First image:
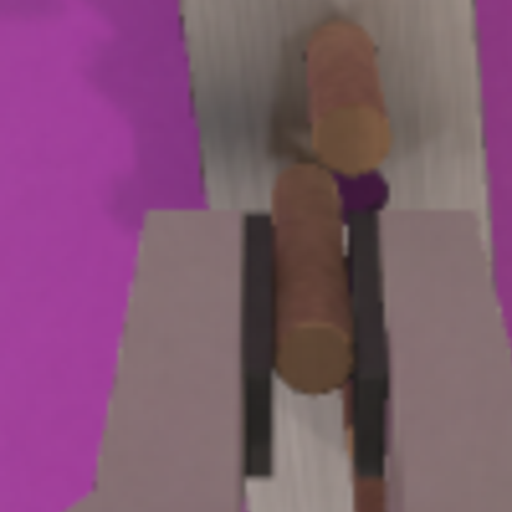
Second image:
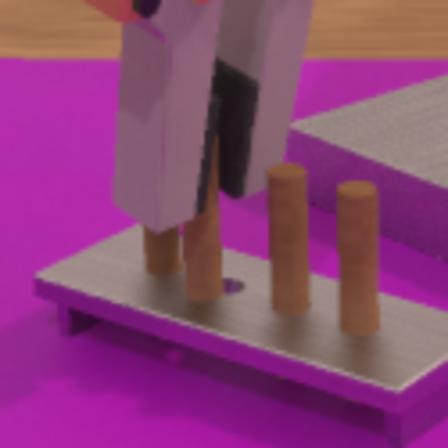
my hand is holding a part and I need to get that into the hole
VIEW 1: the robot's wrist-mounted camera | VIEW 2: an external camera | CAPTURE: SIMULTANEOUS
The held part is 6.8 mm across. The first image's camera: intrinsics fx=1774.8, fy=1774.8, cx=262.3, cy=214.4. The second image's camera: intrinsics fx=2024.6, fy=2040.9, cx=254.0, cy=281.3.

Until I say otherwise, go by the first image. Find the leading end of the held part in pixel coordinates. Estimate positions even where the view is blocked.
(305, 193)
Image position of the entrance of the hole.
(354, 194)
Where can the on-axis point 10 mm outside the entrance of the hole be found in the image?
(359, 231)
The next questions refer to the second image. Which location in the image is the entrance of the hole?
(225, 286)
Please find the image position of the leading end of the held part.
(204, 294)
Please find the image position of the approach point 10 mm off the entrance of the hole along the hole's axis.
(223, 235)
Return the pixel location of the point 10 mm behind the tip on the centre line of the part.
(201, 242)
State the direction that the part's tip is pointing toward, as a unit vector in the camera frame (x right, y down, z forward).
[0.04, 0.91, 0.41]
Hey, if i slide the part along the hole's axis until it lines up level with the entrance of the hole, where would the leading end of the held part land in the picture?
(204, 295)
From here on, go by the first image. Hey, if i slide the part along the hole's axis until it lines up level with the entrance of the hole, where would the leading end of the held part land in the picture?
(305, 192)
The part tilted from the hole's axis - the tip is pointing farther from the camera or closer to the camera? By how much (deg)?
0 degrees
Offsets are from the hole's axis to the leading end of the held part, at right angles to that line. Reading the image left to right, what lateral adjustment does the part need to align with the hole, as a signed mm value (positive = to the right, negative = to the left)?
+5 mm
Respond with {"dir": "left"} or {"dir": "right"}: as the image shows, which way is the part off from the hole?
{"dir": "left"}
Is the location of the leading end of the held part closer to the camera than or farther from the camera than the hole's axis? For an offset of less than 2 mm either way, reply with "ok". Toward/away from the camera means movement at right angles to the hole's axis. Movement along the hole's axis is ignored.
ok
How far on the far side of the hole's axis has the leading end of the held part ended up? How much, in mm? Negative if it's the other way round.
-1
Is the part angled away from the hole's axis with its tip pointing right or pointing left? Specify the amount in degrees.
0 degrees
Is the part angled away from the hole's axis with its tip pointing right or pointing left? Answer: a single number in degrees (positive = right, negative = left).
0
